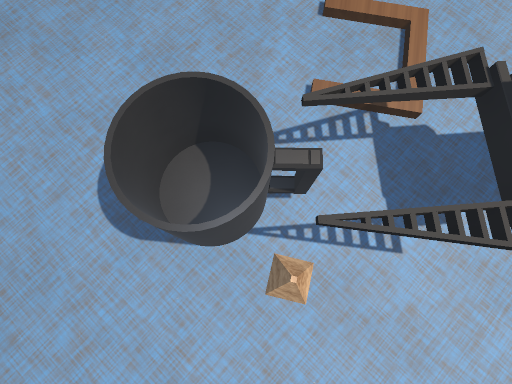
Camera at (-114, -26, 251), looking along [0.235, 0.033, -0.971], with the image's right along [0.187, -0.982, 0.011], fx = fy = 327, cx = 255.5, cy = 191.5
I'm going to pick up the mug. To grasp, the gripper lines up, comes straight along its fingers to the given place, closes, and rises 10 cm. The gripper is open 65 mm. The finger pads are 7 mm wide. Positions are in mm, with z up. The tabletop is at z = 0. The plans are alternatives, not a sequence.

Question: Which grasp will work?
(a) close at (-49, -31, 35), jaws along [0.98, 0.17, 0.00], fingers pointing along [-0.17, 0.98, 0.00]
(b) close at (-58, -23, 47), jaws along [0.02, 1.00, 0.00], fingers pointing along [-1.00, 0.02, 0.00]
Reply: (a)
